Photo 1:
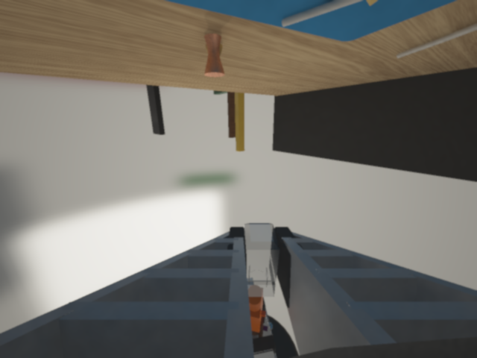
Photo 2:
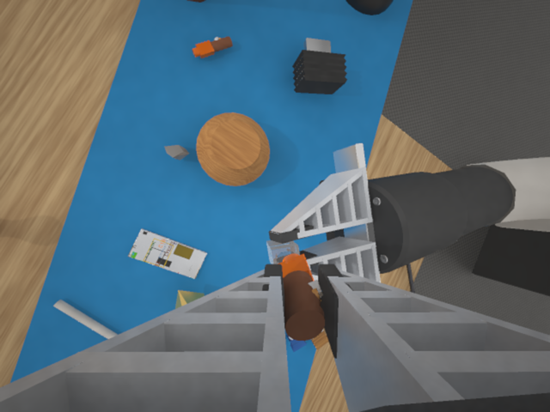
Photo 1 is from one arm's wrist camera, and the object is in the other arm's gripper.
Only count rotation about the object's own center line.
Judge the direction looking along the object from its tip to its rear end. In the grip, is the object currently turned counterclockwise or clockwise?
clockwise
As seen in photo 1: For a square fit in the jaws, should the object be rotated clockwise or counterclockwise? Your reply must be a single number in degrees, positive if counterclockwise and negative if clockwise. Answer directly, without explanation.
21.6
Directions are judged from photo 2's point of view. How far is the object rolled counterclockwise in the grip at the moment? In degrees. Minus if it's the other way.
21.6
